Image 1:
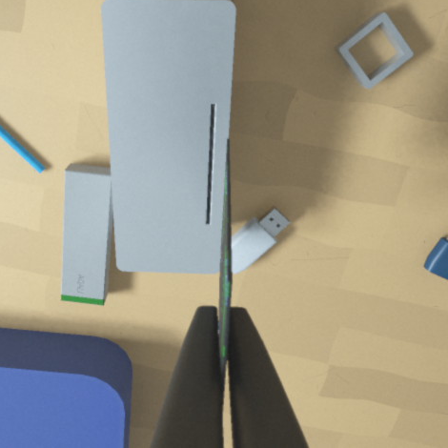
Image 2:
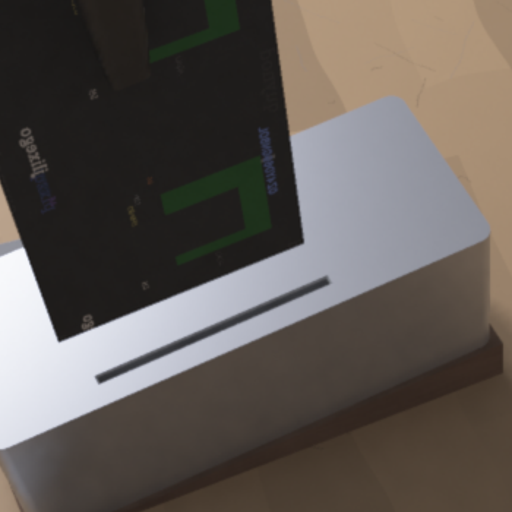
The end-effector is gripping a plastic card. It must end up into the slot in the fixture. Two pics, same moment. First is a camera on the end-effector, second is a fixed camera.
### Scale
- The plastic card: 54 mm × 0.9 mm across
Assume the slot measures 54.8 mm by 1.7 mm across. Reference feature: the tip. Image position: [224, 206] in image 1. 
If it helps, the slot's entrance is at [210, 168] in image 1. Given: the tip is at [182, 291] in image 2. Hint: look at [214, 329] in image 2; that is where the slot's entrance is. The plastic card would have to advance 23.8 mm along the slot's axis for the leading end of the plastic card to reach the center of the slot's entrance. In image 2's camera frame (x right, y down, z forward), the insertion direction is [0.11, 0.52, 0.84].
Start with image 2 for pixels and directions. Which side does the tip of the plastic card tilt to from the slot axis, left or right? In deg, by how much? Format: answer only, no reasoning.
Left, 1 degree
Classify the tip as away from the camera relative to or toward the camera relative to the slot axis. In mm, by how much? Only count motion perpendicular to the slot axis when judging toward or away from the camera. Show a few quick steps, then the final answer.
Image 2: tip at [182, 291], slot at [214, 329]
Image 1: tip at [224, 206], slot at [210, 168]
Let g be the gap along the axis, d the offset away from image 2's camera, and s the offset to the right in image 2
s ≈ -4.4 mm
In image 2 it looks 8.9 mm out along the axis: 0.58 g + 0.81 d + 0.01 s = 8.9
In image 1 it looks 4.6 mm across the axis (right is positive): -0.97 d + 0.26 s = 4.6
Solving: g = 23.7 mm, d = -5.9 mm
=> Toward, 5.9 mm
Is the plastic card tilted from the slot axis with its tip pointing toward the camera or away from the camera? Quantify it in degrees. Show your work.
Tip at [182, 291]
50 mm back along its center line: [138, 112]
If it were straight, that would be at [135, 124]
The difference has a component of 11.4 px away from the camera
At about 4.21 px/mm, that's 11.4 / 4.21 = 2.7 mm
Its rear end leans asin(2.7 / 50) = 3° that way, so its tip points toward the camera
=> Toward, 3 degrees
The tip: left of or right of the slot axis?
Left
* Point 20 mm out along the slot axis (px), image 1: [211, 189]
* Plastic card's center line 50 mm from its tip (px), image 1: [223, 285]
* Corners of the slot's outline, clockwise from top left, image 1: [210, 105], [215, 105], [209, 223], [206, 223]
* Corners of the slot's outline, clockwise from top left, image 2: [99, 375], [324, 278], [327, 284], [102, 381]
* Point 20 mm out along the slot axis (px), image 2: [200, 274]
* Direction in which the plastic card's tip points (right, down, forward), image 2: [0.10, 0.57, 0.81]
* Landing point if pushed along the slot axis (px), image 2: [200, 356]
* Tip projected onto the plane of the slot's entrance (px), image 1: [221, 180]
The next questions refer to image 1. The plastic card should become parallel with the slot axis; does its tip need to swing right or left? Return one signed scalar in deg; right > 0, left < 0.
-3
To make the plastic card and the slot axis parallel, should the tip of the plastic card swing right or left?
Left
